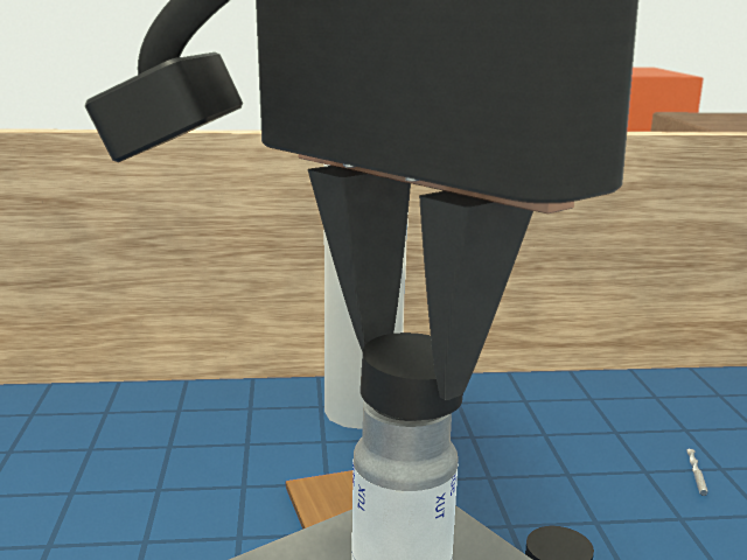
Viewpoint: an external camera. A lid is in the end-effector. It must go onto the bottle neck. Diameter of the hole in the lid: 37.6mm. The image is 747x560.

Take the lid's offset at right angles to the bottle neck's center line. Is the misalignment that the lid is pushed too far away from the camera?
No
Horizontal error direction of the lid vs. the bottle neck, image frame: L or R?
R
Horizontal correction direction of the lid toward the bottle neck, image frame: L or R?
L
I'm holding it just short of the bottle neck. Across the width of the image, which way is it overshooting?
To the right.
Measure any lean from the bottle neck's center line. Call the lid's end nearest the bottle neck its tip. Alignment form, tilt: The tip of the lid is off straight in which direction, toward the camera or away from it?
The tip is off straight by 2.2° away from the camera.
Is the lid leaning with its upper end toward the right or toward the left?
Its upper end is leaning toward the right.
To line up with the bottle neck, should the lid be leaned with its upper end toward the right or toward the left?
Its upper end should be leaned toward the left.
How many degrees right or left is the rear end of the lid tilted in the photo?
2.6° right.
